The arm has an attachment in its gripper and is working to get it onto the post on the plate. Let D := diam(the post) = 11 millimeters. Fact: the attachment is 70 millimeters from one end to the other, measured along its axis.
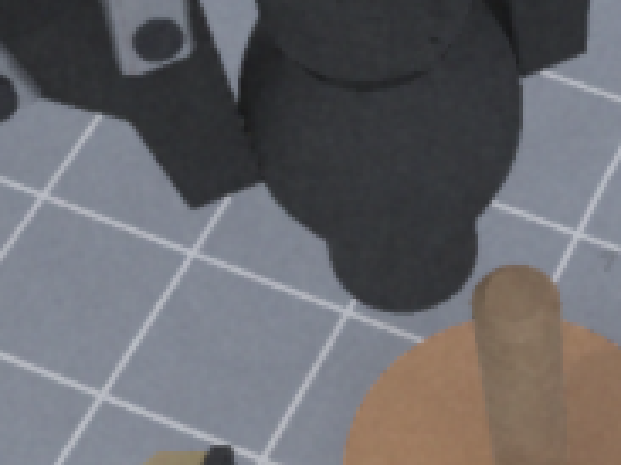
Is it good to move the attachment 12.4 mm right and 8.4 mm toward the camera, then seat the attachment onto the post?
No. Tilt the attachment's upper end 2.2° away from the camera, pivoting on its lower end. Then make that move, and slide it straight on.
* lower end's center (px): (404, 249)
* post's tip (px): (515, 295)
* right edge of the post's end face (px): (545, 291)
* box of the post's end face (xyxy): [484, 269, 545, 322]
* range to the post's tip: 20.0 cm
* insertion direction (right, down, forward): [-0.03, 0.47, 0.88]
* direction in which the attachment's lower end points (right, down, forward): [-0.07, 0.44, 0.90]
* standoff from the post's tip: 0.6 mm
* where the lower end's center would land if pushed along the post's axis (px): (404, 251)
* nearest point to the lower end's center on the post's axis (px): (514, 293)
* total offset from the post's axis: 15.0 mm
